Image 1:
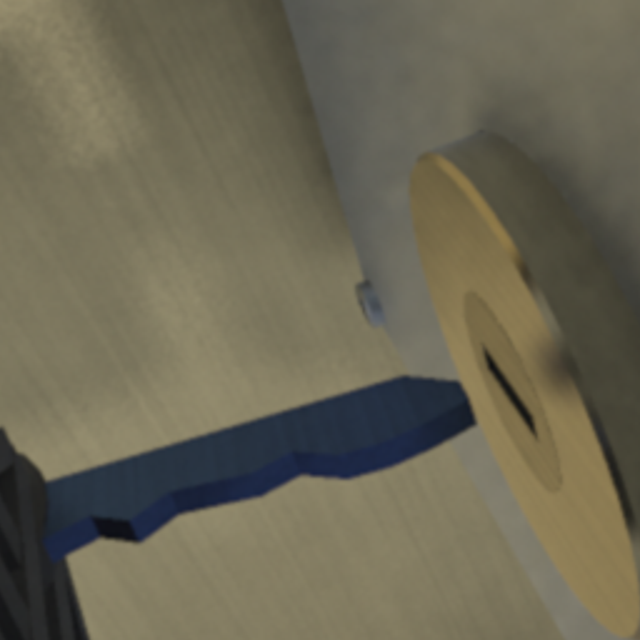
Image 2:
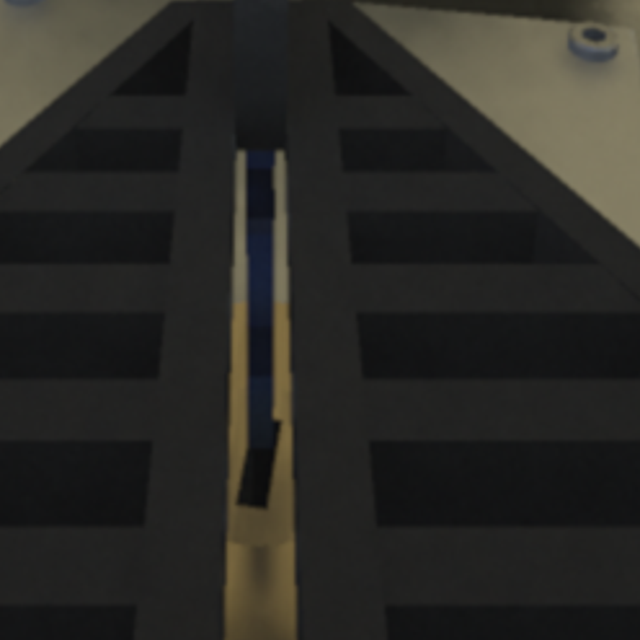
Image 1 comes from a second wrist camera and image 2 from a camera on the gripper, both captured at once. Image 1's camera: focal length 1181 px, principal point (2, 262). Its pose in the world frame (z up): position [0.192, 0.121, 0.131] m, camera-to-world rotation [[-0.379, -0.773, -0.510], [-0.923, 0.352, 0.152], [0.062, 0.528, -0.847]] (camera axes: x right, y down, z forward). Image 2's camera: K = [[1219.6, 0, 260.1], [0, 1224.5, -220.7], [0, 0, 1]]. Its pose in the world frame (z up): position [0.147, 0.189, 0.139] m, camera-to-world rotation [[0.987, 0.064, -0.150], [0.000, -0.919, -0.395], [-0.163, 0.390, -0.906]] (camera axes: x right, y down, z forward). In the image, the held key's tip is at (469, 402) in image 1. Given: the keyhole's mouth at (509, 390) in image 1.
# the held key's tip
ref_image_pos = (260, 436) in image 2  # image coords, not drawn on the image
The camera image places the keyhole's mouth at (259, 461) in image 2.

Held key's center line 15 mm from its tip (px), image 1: (235, 469)
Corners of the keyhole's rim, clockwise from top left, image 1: (481, 340), (533, 415), (539, 444), (488, 367)
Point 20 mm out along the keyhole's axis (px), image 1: (201, 495)
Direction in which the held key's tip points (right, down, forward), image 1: [0.92, -0.32, -0.23]
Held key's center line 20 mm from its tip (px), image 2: (260, 209)
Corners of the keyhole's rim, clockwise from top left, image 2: (252, 415), (282, 420), (267, 510), (234, 505)
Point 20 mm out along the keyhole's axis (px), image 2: (259, 256)
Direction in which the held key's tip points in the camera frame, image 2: [0.00, 0.95, 0.32]
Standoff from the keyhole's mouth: 2 mm
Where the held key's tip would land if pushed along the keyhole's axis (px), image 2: (260, 459)
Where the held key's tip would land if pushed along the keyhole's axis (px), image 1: (508, 389)

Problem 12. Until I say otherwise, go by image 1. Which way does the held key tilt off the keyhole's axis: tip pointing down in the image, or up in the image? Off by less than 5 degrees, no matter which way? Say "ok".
ok

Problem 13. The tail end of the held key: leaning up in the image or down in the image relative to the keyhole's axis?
Up

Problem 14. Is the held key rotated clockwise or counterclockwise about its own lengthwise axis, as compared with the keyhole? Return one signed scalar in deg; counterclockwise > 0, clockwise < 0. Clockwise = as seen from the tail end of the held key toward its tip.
9.4

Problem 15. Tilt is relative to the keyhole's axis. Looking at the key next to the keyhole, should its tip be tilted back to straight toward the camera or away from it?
Its tip should be tilted back away from the camera.

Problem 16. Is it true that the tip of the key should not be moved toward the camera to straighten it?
Yes
